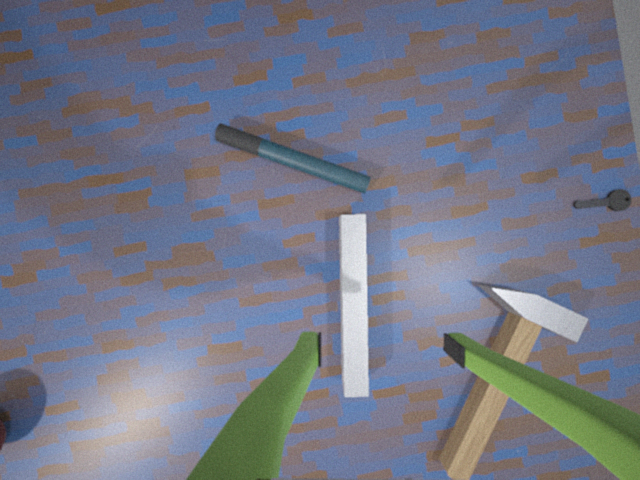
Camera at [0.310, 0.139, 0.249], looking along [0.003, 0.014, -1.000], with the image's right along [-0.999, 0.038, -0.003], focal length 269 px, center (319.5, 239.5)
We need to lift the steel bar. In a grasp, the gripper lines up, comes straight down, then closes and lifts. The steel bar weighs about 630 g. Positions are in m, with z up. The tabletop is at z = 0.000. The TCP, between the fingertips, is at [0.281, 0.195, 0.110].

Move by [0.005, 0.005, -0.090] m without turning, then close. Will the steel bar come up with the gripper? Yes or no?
Yes
